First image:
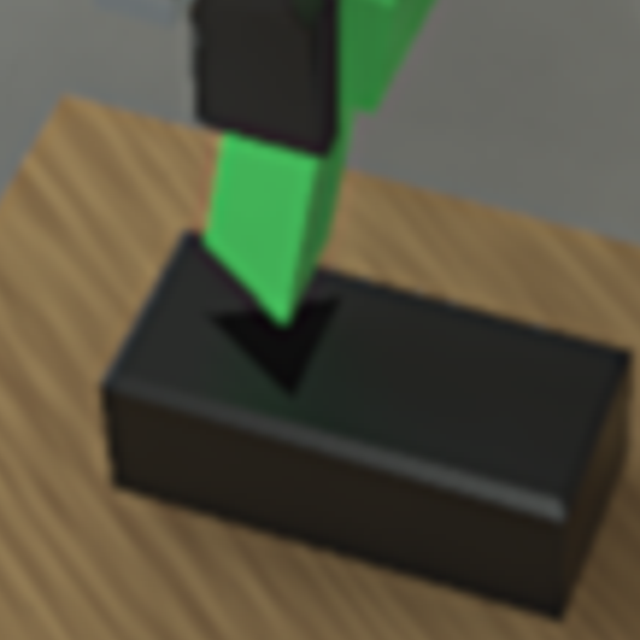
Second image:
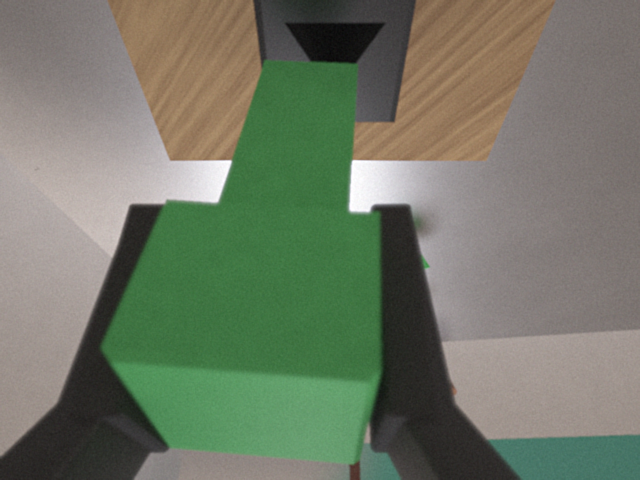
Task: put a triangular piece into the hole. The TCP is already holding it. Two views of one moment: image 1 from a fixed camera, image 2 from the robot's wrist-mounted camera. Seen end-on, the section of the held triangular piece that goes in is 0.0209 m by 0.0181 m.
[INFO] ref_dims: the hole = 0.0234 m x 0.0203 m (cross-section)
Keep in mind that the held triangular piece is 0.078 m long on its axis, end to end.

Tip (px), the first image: [273, 267]
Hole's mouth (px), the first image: [279, 336]
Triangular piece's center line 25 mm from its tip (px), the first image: [293, 161]
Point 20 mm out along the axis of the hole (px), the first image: [274, 256]
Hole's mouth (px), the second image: [334, 49]
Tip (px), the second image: [311, 86]
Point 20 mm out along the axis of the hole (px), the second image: [335, 105]
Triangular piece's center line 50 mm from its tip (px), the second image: [282, 248]
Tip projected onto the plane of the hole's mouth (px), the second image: [311, 59]
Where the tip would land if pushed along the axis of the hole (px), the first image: [275, 308]
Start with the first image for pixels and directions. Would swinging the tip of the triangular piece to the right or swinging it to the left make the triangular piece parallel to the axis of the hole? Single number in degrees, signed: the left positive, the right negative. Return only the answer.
-10
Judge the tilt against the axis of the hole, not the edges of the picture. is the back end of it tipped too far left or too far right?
right
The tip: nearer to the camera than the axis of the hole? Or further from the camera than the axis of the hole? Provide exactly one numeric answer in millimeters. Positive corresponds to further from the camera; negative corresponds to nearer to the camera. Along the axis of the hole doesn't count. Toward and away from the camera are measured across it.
6.1
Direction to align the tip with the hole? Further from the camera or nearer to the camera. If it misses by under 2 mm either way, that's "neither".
Nearer
